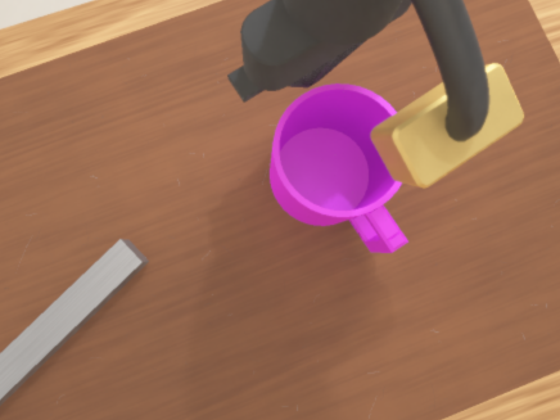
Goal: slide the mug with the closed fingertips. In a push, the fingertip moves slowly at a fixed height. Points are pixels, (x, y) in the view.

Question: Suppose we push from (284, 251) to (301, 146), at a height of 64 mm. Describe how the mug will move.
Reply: It slides, and turns clockwise by about 45° (seen from above).
